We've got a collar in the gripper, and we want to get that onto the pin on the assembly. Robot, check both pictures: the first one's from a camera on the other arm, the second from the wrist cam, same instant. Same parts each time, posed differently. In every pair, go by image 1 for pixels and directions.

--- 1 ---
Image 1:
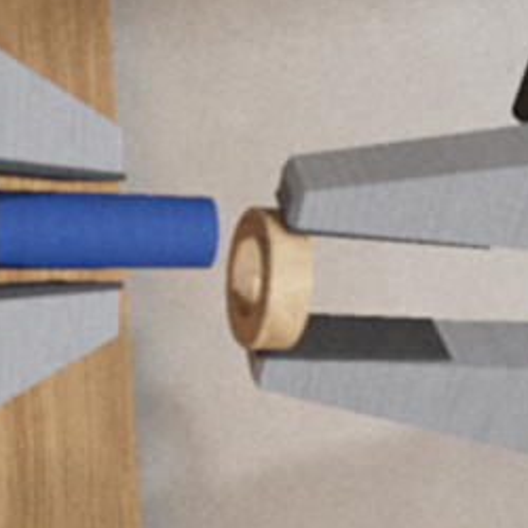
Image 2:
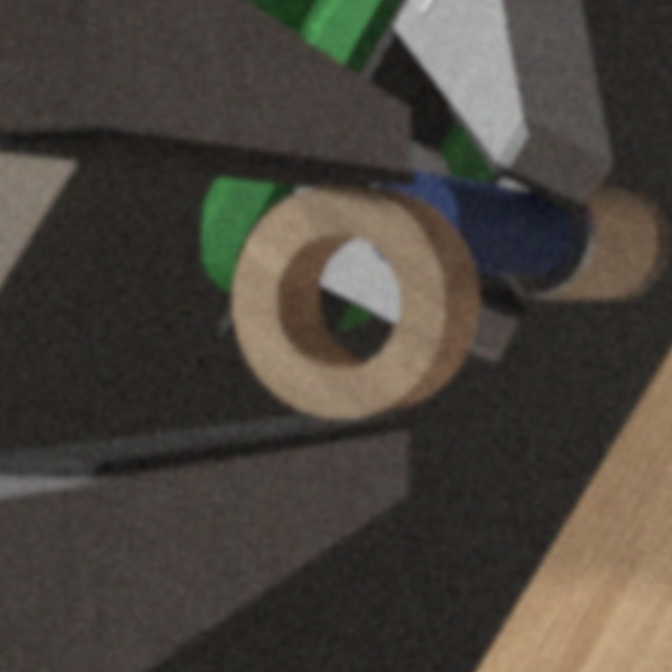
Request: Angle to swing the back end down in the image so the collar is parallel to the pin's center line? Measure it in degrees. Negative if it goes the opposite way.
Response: -3
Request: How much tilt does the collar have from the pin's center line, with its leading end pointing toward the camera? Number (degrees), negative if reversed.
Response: 1
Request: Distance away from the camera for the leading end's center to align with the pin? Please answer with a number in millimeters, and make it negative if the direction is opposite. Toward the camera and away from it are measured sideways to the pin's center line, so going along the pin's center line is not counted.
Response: -5
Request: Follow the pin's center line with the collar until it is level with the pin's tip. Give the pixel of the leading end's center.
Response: [199, 277]

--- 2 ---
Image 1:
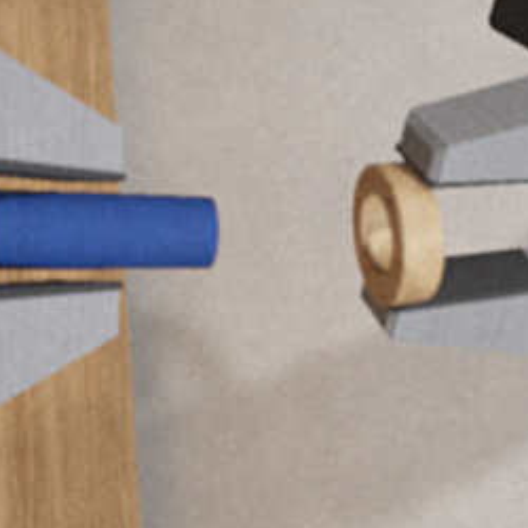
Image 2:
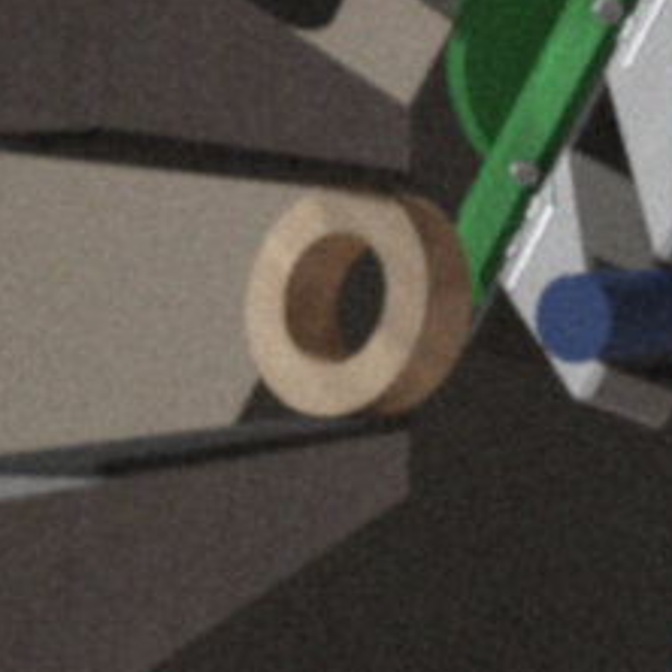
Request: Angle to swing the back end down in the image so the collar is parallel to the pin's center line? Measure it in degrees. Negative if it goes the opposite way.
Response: 7
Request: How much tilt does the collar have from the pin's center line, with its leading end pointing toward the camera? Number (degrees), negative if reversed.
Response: -5
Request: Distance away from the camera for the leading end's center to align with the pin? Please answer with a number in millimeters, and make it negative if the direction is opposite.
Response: 5
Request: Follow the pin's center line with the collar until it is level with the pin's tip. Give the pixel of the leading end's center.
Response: [219, 233]

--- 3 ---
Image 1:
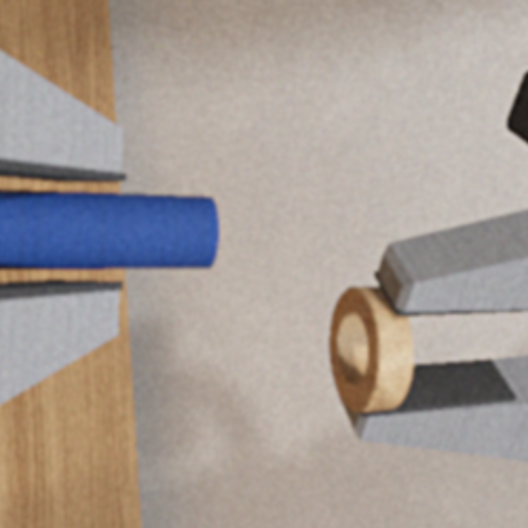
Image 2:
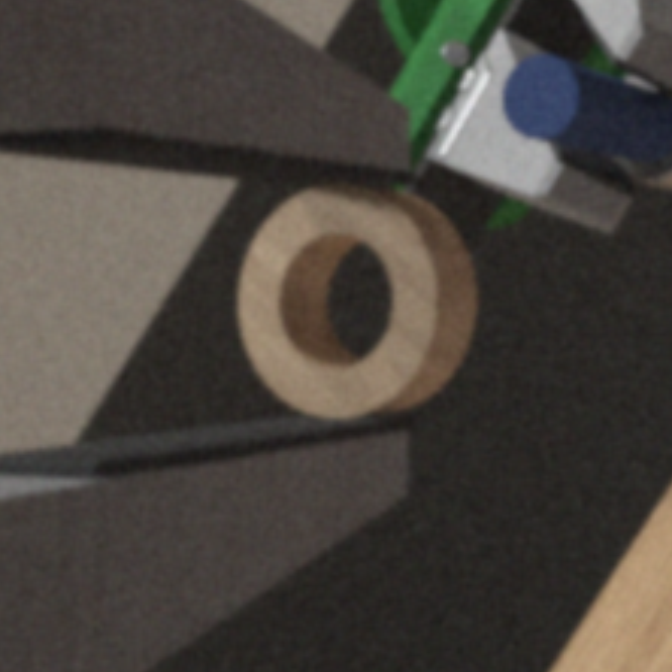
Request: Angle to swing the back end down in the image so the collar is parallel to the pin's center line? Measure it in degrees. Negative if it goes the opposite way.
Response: 0
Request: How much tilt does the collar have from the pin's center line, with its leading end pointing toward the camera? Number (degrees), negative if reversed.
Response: 0
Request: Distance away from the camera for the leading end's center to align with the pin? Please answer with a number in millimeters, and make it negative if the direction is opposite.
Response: -16
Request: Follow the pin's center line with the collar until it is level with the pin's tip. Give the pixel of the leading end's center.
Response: [182, 359]

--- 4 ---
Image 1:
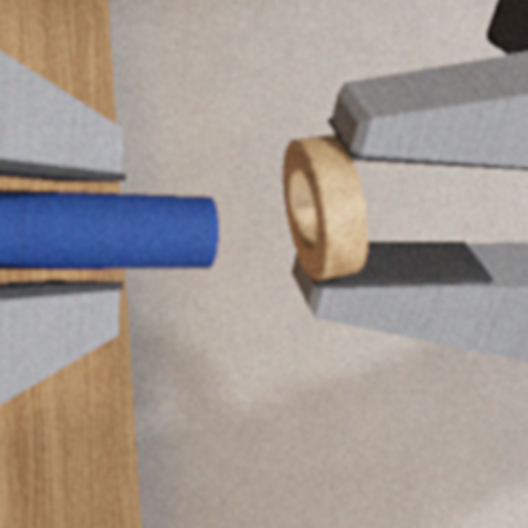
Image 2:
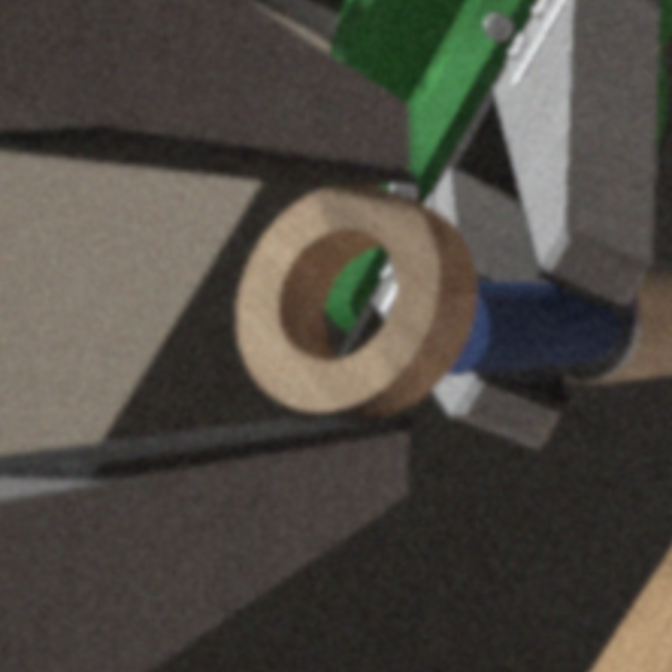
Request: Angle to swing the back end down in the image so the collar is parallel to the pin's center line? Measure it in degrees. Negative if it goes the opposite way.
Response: 11
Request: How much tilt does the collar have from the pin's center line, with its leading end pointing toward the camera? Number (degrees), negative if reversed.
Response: -5
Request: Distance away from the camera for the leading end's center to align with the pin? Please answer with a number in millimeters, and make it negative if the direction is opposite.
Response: -1
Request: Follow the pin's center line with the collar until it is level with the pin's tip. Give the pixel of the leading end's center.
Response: [207, 207]

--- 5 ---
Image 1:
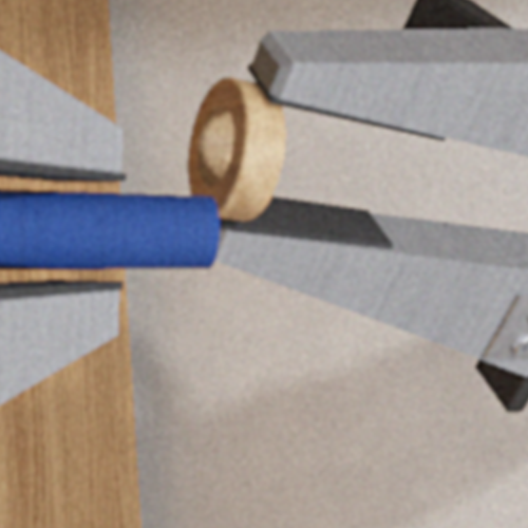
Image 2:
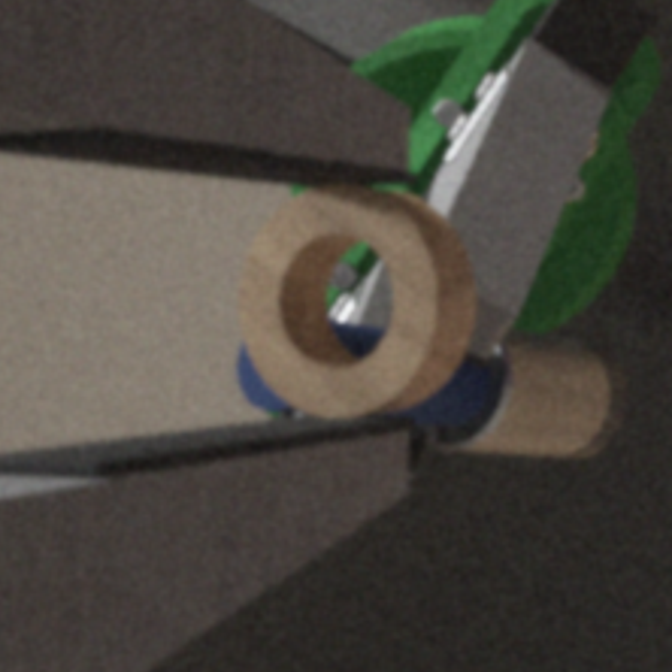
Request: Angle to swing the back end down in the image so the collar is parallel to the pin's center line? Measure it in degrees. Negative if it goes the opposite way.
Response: -6
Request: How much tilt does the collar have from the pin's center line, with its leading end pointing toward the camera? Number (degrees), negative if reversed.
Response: 8
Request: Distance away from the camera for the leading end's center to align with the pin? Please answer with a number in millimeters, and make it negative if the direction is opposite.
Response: -10
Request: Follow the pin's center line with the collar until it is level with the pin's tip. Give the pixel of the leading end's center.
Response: [193, 144]

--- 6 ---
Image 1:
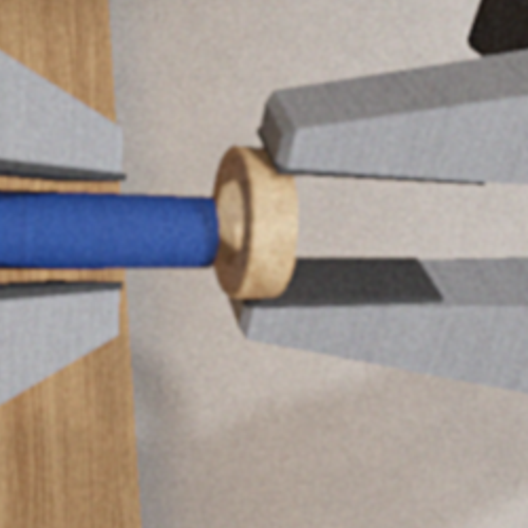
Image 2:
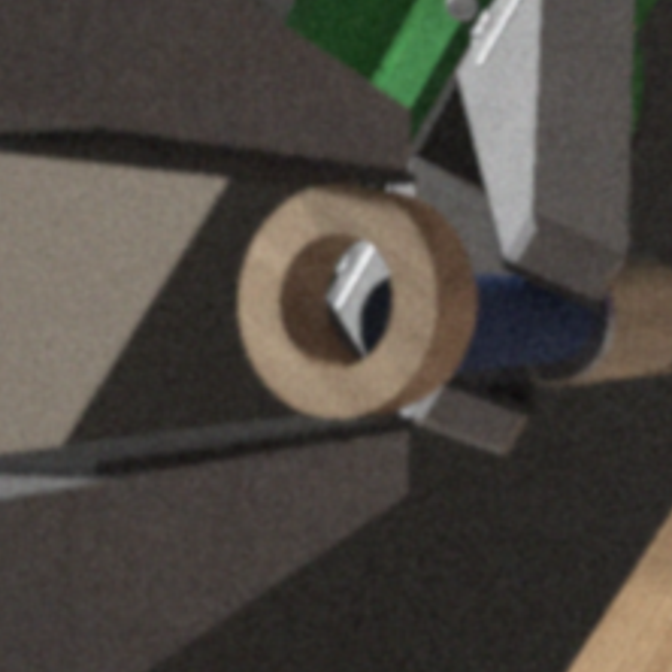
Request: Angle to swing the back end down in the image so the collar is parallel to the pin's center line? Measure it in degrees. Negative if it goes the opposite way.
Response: 0
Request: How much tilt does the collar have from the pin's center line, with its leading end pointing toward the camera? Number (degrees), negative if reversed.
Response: 0
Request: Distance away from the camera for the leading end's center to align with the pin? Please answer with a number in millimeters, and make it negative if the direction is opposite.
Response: 2
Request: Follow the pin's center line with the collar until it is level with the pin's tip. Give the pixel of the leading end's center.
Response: [213, 221]
